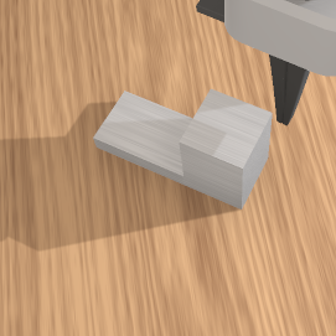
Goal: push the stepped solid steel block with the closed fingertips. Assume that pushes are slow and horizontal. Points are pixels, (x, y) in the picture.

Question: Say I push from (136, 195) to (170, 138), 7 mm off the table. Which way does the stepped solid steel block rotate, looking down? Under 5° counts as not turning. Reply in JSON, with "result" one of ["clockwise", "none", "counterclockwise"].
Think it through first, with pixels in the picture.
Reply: In the picture, it goes mostly up.
The center of mass is at (206, 146). Projected to the push's height, it's at (207, 158).
The push's line passes left of the center of mass.
Pushing up, left of the center of mass, turns it clockwise.
Answer: {"result": "clockwise"}
